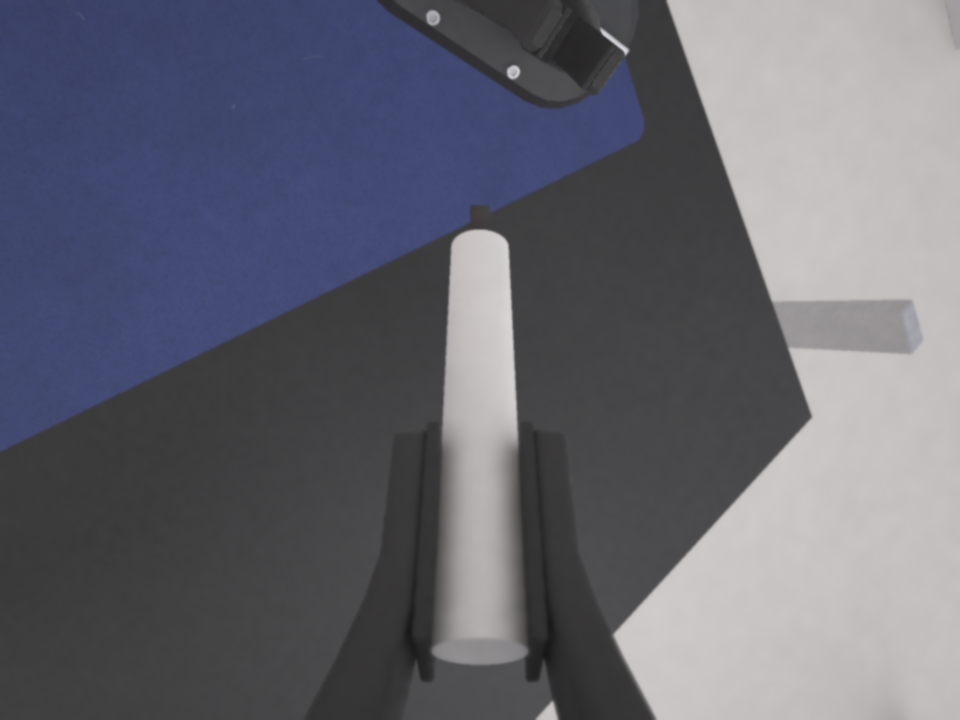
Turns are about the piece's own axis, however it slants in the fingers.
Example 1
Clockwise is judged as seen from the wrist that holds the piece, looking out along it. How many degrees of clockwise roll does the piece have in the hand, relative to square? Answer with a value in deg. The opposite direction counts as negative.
2
